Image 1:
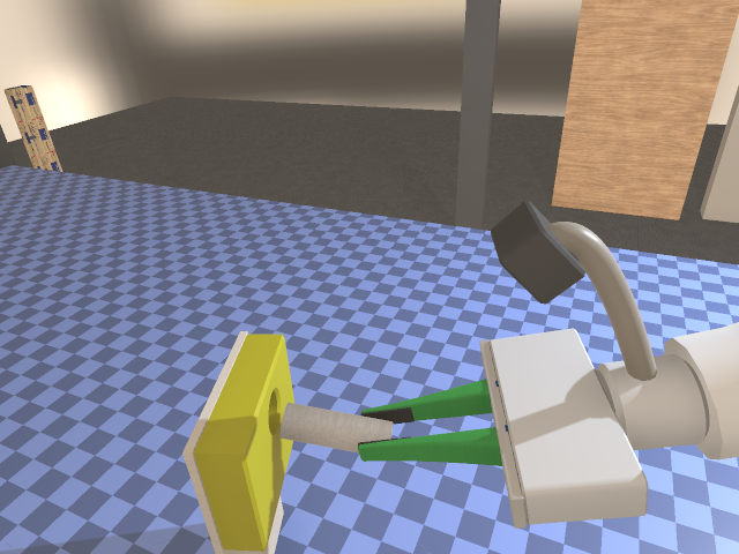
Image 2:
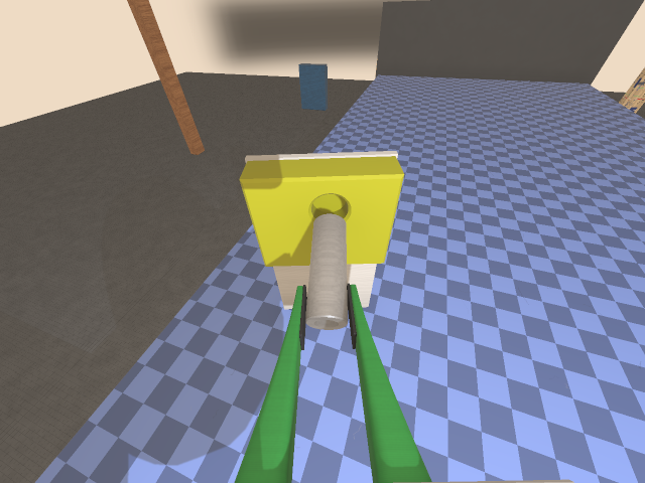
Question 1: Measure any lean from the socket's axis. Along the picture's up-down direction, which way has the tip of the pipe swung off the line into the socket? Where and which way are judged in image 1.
Upward
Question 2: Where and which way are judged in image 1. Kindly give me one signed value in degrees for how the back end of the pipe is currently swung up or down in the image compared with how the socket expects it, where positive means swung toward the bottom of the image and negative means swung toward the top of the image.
+9°
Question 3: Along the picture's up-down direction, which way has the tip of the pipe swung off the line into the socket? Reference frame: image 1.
Upward
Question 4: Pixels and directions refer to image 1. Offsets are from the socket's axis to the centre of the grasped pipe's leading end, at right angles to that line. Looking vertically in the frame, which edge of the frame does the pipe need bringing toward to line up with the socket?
The top edge
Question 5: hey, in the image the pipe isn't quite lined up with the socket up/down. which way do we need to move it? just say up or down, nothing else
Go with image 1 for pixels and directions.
up
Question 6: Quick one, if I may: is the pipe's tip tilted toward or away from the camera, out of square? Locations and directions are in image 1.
Toward
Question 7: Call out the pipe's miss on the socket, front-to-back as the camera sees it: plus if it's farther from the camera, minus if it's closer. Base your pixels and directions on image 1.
+4.7 mm
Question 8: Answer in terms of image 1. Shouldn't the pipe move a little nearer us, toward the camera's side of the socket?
Yes
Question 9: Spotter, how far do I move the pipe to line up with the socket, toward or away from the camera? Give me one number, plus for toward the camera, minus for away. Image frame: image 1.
+4.7 mm
